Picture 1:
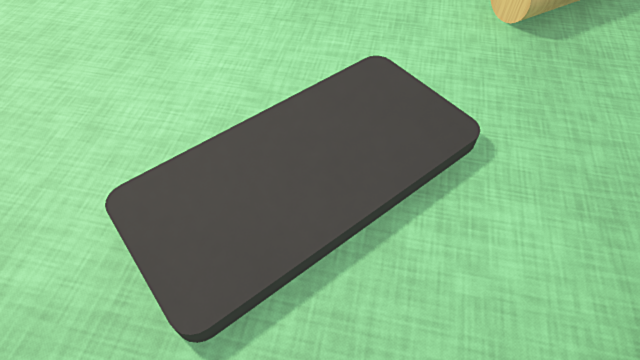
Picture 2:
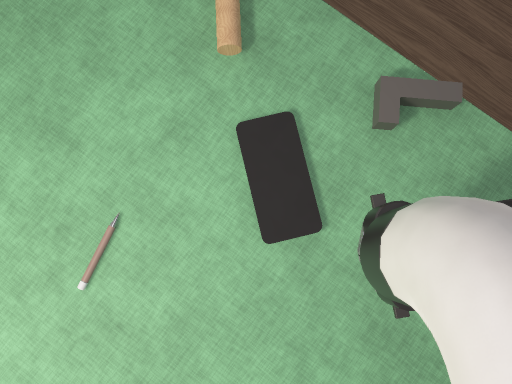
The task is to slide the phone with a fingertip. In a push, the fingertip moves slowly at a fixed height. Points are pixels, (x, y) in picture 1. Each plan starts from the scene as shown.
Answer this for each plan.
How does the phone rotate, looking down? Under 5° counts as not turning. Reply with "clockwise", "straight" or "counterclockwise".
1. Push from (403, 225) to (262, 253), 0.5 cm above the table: clockwise
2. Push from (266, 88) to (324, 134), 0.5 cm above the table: clockwise
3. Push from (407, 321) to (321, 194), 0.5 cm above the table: straight
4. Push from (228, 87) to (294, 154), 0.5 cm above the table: straight
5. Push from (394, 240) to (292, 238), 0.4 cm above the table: clockwise
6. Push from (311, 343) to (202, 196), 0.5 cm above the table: clockwise
